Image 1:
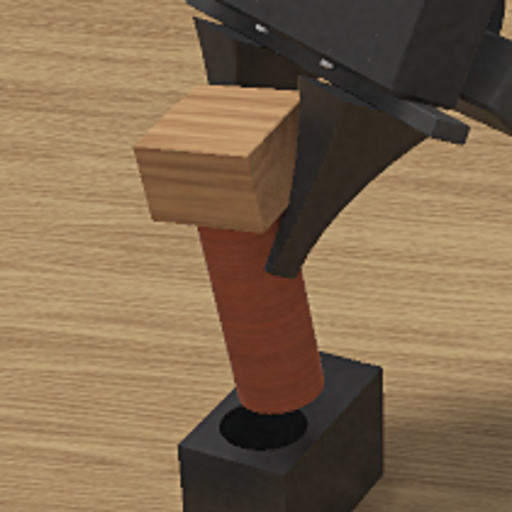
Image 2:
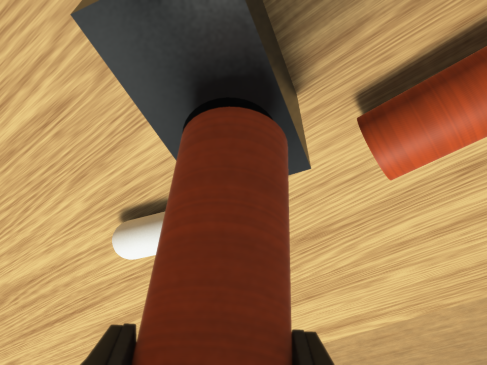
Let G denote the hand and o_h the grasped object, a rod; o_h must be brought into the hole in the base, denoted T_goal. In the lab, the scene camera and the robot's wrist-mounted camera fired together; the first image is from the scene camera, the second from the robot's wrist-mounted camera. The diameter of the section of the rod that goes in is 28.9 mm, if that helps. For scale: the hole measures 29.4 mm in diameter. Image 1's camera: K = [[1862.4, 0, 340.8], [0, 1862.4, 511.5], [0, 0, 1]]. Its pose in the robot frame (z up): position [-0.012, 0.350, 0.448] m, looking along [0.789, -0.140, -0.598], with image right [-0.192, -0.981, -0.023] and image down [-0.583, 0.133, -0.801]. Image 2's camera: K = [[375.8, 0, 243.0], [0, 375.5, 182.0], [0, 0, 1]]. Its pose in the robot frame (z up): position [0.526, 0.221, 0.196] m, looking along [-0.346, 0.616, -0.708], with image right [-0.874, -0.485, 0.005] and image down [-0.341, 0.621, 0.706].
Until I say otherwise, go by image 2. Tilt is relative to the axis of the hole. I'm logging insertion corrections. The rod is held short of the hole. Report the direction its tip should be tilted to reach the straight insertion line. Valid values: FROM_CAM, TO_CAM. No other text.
FROM_CAM
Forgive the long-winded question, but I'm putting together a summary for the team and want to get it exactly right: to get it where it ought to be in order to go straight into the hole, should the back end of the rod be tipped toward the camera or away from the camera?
Toward
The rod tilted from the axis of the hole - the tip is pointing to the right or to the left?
Right
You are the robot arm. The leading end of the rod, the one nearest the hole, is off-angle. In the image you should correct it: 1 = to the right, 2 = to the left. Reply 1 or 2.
2
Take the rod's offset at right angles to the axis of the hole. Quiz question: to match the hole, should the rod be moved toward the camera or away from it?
Away from it
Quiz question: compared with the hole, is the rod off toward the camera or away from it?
Toward it
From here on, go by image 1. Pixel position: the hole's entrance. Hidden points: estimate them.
[263, 425]
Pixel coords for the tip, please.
[281, 387]
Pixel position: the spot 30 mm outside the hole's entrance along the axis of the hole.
[259, 347]
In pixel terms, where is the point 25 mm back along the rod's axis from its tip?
[266, 323]
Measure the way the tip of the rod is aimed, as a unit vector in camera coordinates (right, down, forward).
[0.16, 0.77, 0.62]
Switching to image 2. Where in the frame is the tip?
[234, 147]
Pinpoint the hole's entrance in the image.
[230, 138]
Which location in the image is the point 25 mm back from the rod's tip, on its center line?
[226, 226]
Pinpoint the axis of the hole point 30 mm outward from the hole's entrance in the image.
[227, 212]
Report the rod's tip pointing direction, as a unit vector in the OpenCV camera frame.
[0.06, -0.79, 0.61]
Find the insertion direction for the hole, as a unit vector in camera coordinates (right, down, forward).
[0.00, -0.71, 0.71]
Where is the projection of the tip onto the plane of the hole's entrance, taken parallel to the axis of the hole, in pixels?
[235, 120]
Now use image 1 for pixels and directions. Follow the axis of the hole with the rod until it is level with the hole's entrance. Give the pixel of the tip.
[282, 419]
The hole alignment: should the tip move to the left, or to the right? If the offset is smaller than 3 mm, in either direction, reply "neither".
Left
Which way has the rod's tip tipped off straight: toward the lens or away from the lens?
Away from the lens, by 2°.
